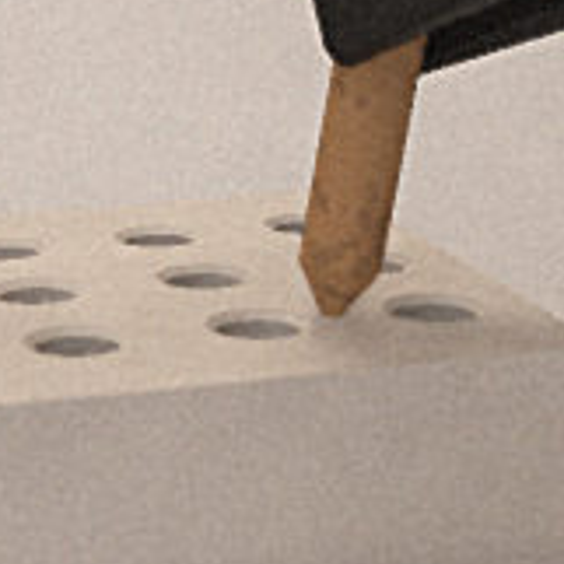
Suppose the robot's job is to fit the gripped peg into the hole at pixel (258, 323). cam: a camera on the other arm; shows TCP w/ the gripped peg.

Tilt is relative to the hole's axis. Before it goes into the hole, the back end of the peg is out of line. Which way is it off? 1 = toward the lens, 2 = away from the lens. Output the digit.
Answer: 2

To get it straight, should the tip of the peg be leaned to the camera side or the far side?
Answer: Lean it 9° to the far side.

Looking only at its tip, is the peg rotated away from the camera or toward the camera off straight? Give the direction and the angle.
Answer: Toward the camera, 9°

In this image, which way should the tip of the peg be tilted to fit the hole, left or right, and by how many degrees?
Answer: Right, 8 degrees

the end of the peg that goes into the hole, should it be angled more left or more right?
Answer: right

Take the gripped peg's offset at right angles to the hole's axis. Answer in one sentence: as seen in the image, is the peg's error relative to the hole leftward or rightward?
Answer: Its error is rightward.
